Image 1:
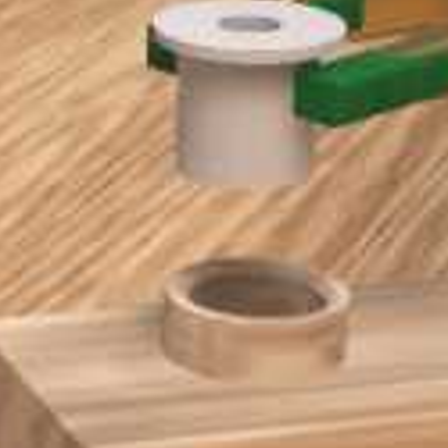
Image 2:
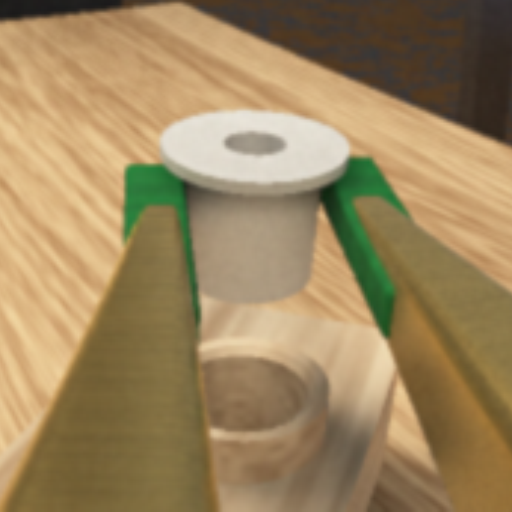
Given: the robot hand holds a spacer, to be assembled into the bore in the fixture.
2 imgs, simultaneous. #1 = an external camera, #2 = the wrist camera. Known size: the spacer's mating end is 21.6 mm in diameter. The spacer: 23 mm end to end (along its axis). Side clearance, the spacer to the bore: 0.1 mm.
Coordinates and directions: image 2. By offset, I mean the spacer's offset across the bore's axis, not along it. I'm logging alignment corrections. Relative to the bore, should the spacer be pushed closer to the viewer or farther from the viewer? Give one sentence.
It should be pushed closer to the viewer.
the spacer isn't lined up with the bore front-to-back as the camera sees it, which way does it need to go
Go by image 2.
forward, toward the camera
